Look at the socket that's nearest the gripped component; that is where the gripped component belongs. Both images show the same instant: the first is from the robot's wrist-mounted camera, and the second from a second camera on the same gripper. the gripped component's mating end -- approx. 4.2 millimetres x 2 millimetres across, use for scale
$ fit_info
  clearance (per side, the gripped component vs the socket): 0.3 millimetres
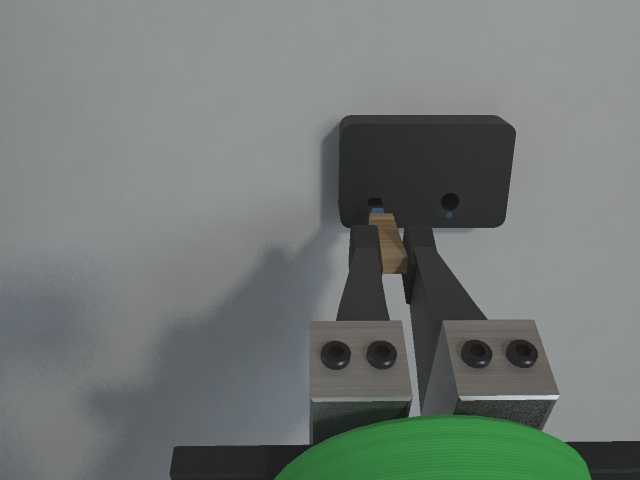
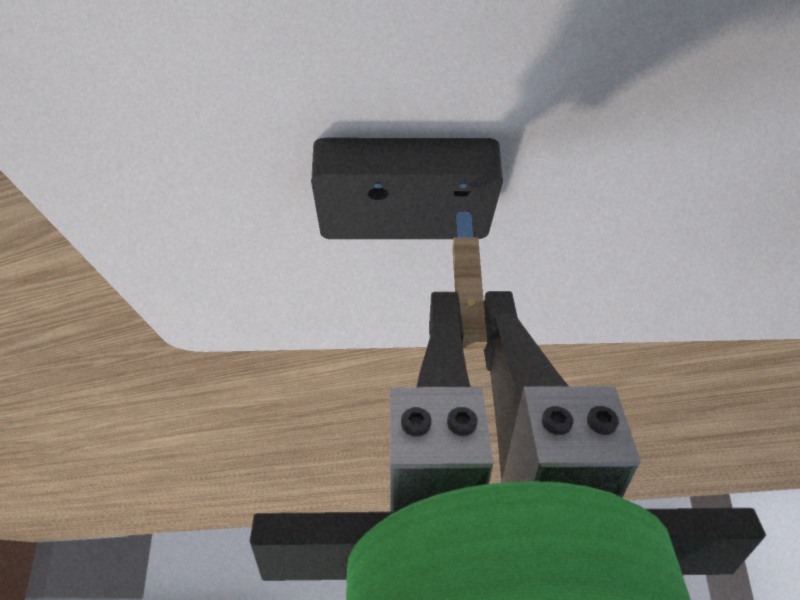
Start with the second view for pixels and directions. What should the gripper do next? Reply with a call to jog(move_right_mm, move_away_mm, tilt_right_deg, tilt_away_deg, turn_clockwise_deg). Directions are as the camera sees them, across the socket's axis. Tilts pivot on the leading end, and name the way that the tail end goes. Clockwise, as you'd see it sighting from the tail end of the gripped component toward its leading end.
jog(0.0, 0.2, 0, 0, 0)
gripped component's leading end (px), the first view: [377, 210]
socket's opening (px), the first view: [374, 202]
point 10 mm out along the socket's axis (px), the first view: [378, 213]
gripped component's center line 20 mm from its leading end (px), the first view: [384, 235]
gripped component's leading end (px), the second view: [463, 213]
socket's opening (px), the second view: [461, 193]
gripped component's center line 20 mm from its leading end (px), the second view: [467, 277]
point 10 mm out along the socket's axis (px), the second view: [463, 224]
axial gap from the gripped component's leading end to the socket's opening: 6.7 mm
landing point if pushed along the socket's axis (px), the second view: [461, 193]
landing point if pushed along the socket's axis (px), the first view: [374, 202]
